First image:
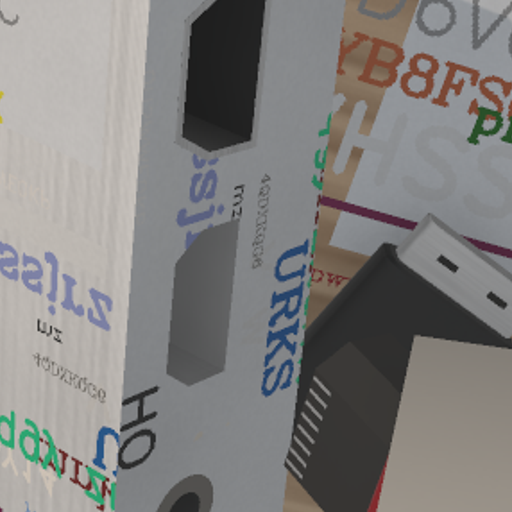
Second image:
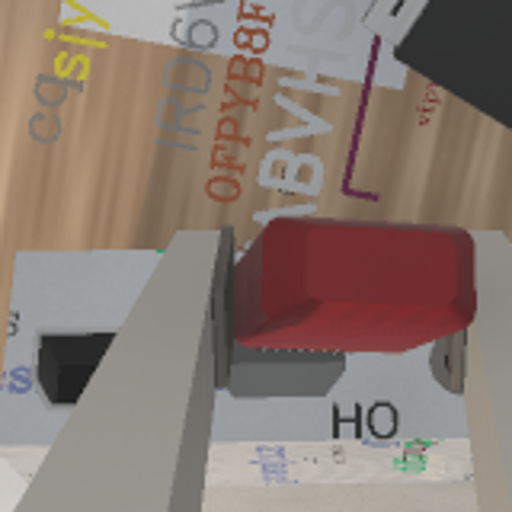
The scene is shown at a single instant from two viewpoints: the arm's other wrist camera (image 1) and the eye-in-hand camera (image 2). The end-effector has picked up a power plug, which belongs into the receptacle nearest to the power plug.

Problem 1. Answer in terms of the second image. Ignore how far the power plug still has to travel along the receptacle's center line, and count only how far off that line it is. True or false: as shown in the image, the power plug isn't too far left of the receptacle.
True
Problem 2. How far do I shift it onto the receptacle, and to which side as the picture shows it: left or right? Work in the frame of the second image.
5 mm to the left
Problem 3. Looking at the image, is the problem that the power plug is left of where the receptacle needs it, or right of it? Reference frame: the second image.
It's right of it.
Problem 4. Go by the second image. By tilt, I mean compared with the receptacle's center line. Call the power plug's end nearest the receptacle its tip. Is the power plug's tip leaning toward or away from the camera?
It's leaning away from the camera.
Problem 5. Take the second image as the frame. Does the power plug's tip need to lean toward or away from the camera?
It needs to lean toward the camera.
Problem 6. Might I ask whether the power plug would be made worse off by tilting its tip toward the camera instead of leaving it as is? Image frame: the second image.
No
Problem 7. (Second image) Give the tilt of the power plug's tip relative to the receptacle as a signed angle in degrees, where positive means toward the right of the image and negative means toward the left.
-10°
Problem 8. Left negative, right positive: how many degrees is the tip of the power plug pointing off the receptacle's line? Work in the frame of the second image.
-10°
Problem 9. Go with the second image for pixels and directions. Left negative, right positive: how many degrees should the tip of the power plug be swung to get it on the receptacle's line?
10°
